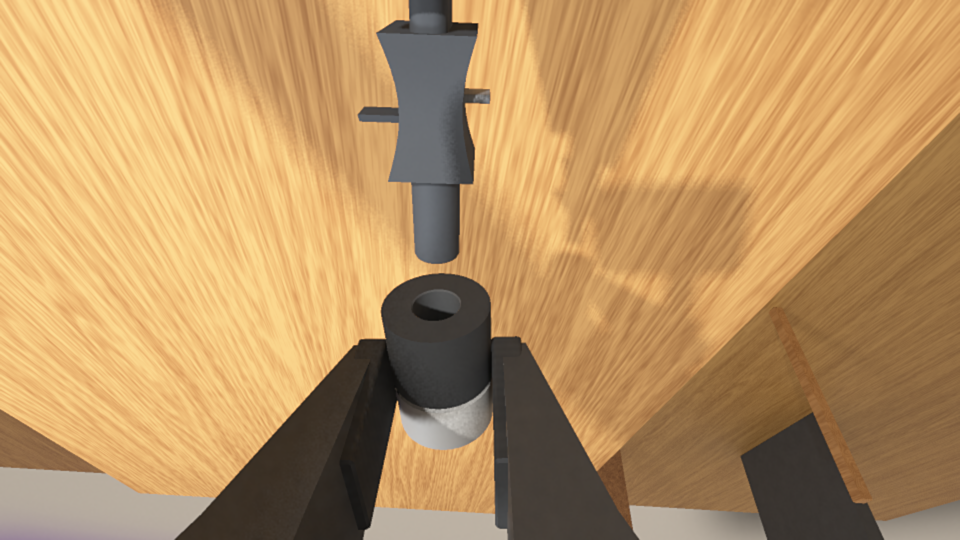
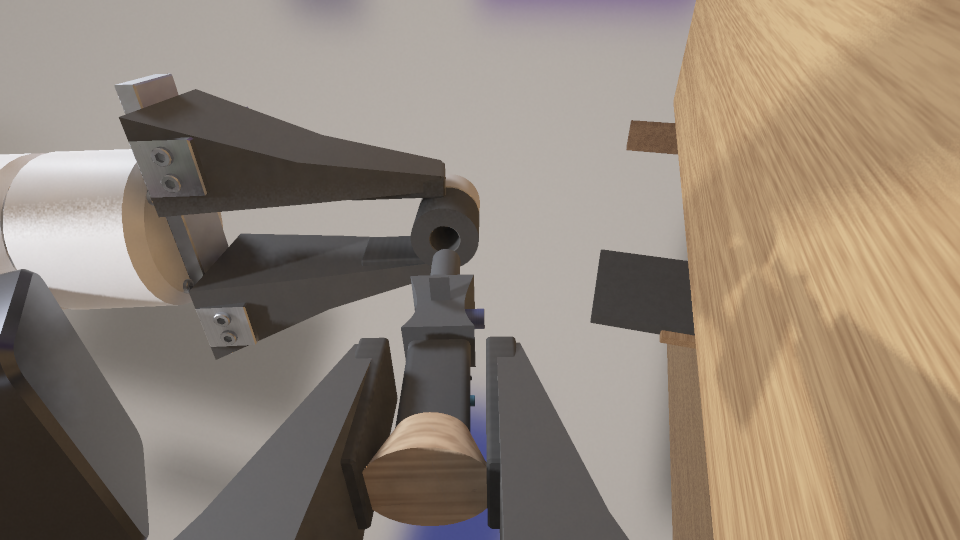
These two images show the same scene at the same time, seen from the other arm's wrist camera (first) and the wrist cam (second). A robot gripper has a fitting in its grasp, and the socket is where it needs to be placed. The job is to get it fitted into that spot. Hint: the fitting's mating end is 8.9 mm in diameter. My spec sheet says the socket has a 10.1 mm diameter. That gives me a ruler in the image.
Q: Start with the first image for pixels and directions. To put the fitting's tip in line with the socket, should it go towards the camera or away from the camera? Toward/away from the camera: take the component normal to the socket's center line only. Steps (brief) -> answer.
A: The first image: tip at (437,252), socket at (436,304)
The second image: tip at (446,260), socket at (444,240)
Let g be the gap along the axis, d the offset away from the first image's camera, and s the offset to the right in the first image
s ≈ 1.3 mm
In the first image it looks 10.2 mm out along the axis: 0.78 g + 0.62 d - 0.01 s = 10.2
In the second image it looks 1.6 mm across the axis (right is positive): 0.94 d + 0.34 s = 1.6
Solving: g = 12.1 mm, d = 1.2 mm
So: towards

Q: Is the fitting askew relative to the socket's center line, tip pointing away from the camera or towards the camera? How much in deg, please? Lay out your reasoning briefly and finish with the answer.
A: If it were straight, the fitting would be seen about 58° from end-on
It's seen about 59° from end-on
Its rear end leans 59 - 58 = 1° away from the camera, so its tip points towards the camera
So: towards, 1°

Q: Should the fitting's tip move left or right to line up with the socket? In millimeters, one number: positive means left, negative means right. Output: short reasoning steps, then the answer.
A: Tip at (437,252), socket at (436,304)
Gap along the axis ≈ 12.1 mm
Pushed straight in, it lands at (441,300)
Its miss has a component of 6.2 px right
Scale that way ≈ 4.72 px/mm
Offset = 6.2 / 4.72 = 1.3 mm
So: +1.3

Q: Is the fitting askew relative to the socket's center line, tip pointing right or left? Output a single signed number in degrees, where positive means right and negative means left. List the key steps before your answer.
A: Tip at (437,252)
30 mm back along its center line: (434,96)
If it were straight, that would be at (422,97)
The difference has a component of 11.7 px right
At about 6.13 px/mm, that's 11.7 / 6.13 = 1.9 mm
Its rear end leans asin(1.9 / 30) = 4° that way, so its tip points left
So: -4
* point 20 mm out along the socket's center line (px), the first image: (427,221)
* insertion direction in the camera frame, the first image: [0.03, 0.82, 0.57]
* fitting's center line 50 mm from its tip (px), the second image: (437,377)
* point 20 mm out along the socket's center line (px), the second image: (439,269)
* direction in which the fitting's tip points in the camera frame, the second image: [-0.02, -0.56, 0.83]
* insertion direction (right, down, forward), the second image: [0.01, -0.51, 0.86]
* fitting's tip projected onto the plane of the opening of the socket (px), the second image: (449,242)
